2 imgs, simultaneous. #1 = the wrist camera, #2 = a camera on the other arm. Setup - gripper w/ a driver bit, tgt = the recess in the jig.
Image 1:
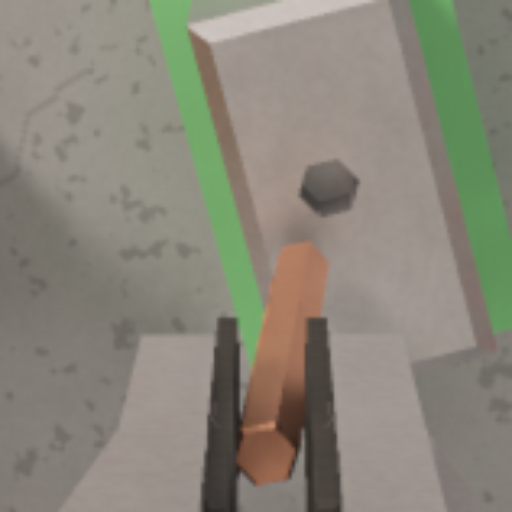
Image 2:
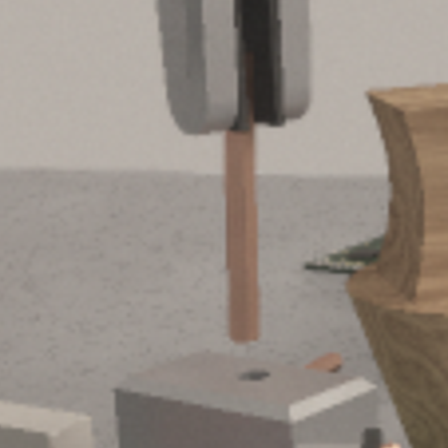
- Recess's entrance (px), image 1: [329, 188]
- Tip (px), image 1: [301, 266]
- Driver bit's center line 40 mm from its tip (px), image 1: [267, 448]
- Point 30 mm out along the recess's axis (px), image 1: [339, 291]
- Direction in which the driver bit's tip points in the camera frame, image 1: [0.07, -0.22, 0.97]
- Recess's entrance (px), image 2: [253, 375]
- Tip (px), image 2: [244, 339]
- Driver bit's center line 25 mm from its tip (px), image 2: [239, 167]
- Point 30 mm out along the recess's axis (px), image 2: [238, 167]
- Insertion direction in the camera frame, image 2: [0.05, 0.97, 0.22]
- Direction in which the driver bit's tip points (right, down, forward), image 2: [0.01, 0.99, 0.16]
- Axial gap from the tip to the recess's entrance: 3.7 mm
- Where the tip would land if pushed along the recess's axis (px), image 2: [246, 364]
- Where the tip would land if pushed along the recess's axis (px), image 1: [301, 253]
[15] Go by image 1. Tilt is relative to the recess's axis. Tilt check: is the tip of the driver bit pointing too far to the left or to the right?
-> right
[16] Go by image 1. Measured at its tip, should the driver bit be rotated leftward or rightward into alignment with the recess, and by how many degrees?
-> Leftward, 4°
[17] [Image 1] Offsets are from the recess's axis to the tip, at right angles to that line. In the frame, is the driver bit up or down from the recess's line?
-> It's down from the line in the frame.
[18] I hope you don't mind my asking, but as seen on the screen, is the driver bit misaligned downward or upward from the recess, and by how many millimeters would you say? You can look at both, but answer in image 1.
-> Downward, 5.6 mm
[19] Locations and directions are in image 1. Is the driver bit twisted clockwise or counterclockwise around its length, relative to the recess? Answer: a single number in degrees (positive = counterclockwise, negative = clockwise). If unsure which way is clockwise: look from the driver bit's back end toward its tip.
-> -2
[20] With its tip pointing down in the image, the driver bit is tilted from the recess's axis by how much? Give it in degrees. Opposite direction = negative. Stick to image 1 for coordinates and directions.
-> -1
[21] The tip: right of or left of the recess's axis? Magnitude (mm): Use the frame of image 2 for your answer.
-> Left, 1.0 mm
